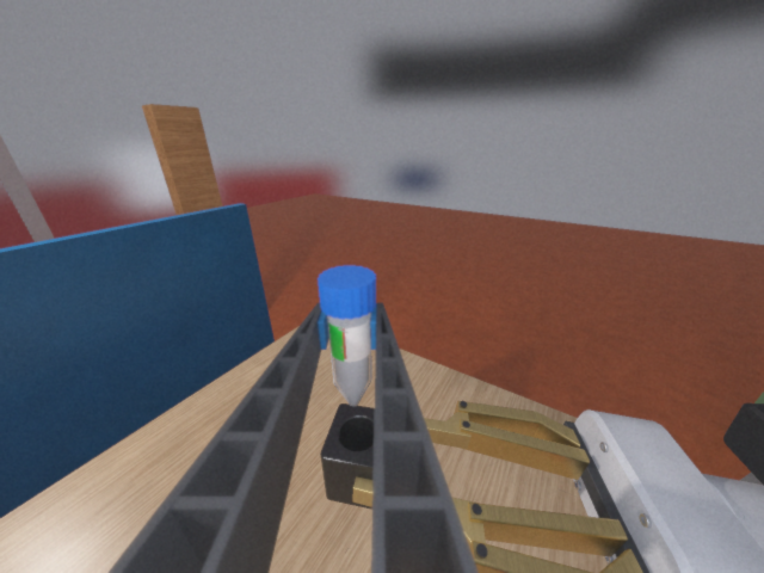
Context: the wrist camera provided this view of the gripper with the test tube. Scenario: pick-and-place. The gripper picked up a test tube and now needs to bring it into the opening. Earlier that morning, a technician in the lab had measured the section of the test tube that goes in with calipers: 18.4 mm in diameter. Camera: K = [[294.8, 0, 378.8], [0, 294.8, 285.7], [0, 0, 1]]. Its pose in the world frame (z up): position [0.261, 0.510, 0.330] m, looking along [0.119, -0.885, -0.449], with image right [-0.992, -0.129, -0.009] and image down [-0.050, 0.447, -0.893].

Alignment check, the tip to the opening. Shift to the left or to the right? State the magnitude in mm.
right, 1.6 mm
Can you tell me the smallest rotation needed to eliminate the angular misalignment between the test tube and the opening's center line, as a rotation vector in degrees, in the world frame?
[0, 0, 0]
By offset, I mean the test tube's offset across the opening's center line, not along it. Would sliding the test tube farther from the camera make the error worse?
Yes
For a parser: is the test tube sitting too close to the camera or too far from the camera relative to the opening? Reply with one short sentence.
It is too far from the camera.
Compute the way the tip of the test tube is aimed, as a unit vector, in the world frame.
[0.01, 0.00, -1.00]
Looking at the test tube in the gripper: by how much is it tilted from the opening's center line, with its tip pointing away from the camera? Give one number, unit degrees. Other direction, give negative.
0
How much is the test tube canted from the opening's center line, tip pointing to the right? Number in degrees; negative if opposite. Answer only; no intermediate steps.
0
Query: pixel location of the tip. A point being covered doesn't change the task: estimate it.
x=354, y=403
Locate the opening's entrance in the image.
x=358, y=432
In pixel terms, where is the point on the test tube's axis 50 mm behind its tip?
x=349, y=319
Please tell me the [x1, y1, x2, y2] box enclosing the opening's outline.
[339, 416, 377, 450]
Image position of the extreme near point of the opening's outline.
x=359, y=450
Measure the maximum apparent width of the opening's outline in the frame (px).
39 px
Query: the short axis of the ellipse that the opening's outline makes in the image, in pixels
34 px
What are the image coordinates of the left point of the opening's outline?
x=339, y=434
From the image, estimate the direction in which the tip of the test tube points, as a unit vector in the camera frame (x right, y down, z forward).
[0.00, 0.89, 0.45]
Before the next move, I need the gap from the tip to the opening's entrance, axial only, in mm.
19.7 mm
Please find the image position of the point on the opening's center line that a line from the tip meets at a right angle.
x=357, y=405
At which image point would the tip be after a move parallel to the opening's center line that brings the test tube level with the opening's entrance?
x=355, y=429
